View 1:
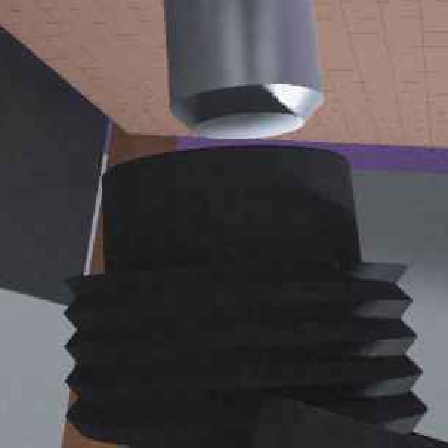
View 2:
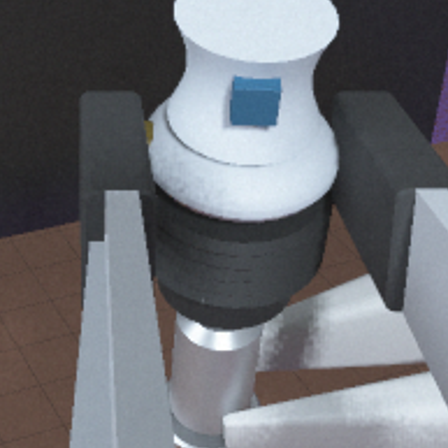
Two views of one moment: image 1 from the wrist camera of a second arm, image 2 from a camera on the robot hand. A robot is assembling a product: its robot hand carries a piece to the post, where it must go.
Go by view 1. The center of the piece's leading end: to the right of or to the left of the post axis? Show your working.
Leading end at (222, 170), post at (247, 126)
Gap along the axis ≈ 4.2 mm
Pushed straight on, it lands at (219, 126)
Its miss has a component of 27.9 px to the left
Scale that way ≈ 10.75 px/mm
Offset = 27.9 / 10.75 = 2.6 mm
=> left
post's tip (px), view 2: (221, 308)
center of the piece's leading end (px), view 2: (224, 277)
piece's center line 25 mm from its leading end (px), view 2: (238, 163)
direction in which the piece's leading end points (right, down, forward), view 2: [-0.03, 0.78, 0.63]
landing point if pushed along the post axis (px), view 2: (222, 295)
